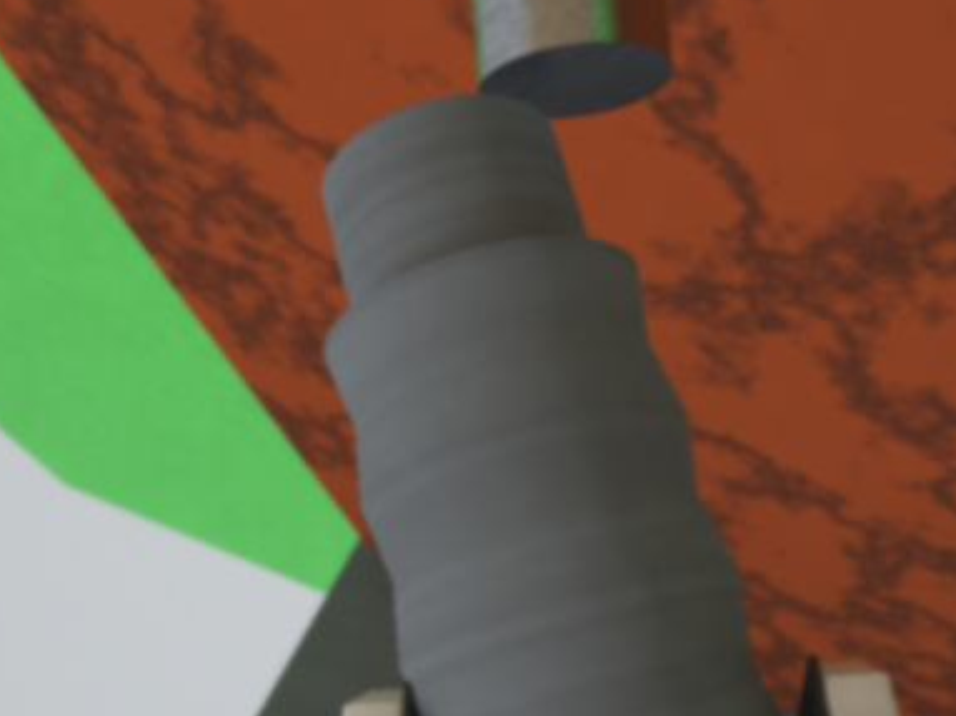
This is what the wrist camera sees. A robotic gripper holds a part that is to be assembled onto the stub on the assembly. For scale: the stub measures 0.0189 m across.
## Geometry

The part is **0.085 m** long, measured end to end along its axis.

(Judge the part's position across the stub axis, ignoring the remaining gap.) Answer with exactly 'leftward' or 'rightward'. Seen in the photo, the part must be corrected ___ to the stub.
rightward

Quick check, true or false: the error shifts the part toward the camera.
False

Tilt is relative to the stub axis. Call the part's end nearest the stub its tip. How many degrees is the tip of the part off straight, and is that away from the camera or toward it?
13°, away from the camera

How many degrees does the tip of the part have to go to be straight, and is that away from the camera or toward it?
13°, toward the camera

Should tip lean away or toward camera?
toward

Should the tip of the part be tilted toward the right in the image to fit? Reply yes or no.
yes

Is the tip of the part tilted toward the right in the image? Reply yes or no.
no
